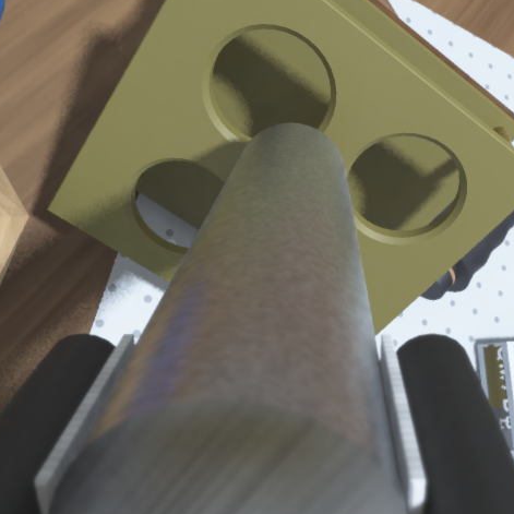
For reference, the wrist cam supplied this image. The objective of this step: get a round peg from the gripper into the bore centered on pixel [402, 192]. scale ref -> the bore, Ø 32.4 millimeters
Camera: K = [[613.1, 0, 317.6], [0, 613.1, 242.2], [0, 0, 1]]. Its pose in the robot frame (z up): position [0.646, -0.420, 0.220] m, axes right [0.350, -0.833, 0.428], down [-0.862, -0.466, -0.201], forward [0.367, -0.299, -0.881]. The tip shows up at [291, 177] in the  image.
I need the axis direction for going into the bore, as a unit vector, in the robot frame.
[0.80, -0.07, -0.60]

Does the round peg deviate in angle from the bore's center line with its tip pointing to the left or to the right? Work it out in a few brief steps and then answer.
Tip at [291, 177]
50 mm back along its center line: [279, 249]
If it were straight, that would be at [259, 302]
The difference has a component of 19.6 px to the right
At about 5.67 px/mm, that's 19.6 / 5.67 = 3.5 mm
Its back end leans asin(3.5 / 50) = 4° that way, so its tip points to the left
=> left

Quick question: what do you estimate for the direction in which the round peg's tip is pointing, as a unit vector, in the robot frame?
[0.64, -0.12, -0.76]

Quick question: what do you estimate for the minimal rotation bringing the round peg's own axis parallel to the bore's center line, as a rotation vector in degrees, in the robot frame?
[1, -13, 3]

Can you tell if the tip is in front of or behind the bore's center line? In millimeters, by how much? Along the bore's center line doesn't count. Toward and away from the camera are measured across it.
in front, 11.5 mm

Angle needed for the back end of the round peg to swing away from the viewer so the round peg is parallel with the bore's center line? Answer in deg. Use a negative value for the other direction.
13

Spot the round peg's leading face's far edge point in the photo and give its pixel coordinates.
[290, 228]

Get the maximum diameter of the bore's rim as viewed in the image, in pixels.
116 px

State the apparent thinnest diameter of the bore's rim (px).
101 px

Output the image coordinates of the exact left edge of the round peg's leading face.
[237, 174]

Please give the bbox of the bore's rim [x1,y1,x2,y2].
[345, 138, 461, 240]

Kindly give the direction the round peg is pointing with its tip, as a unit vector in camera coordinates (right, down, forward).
[0.00, -0.35, 0.94]

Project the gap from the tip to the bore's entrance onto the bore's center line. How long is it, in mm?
18.5 mm

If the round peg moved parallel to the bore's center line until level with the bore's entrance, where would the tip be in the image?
[299, 147]

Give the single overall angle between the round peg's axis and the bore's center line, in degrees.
13°

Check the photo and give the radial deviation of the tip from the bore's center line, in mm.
31.7 mm
